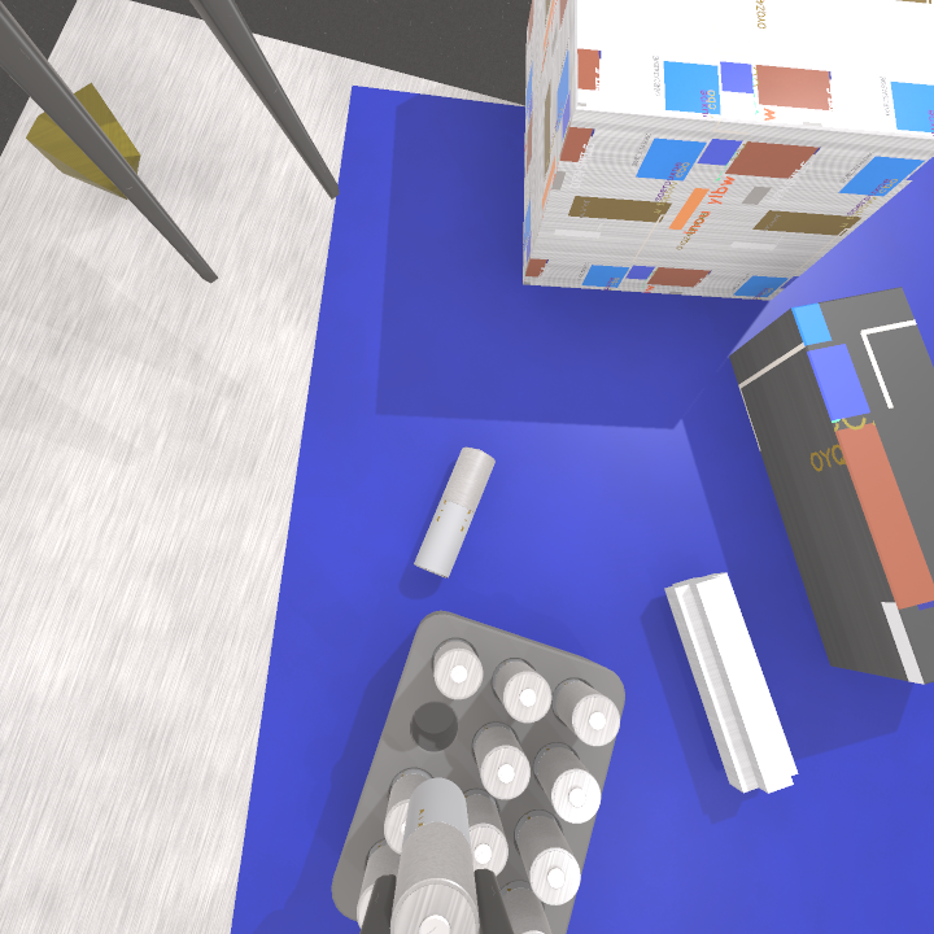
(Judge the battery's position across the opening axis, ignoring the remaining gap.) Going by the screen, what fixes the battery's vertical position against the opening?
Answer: Bring it higher

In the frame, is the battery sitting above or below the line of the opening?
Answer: Below
